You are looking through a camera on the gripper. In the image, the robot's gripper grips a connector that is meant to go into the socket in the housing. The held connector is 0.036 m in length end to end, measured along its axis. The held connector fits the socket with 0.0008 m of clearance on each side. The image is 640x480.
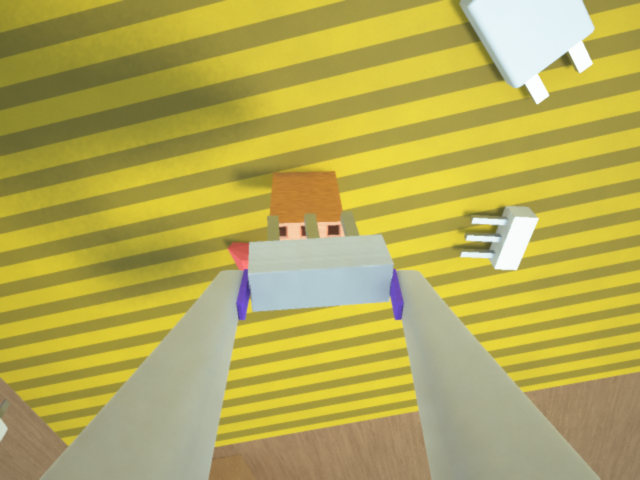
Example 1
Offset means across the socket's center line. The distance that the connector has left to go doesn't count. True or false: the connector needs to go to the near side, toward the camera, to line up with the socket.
False
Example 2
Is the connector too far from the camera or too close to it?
Too close to the camera, by 33.0 mm.
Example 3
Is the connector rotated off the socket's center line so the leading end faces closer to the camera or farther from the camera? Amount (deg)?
0 degrees
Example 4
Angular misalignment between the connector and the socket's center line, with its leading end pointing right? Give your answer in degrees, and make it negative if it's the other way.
-3
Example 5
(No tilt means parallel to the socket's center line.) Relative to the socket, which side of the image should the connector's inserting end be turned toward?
Right
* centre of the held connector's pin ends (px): (309, 218)
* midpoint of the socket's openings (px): (307, 231)
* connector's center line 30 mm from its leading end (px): (319, 275)
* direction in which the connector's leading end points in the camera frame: [-0.11, -0.56, 0.82]
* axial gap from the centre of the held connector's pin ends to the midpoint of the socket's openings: 42.9 mm
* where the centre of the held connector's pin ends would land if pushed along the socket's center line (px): (306, 164)
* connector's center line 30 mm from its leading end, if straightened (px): (313, 275)
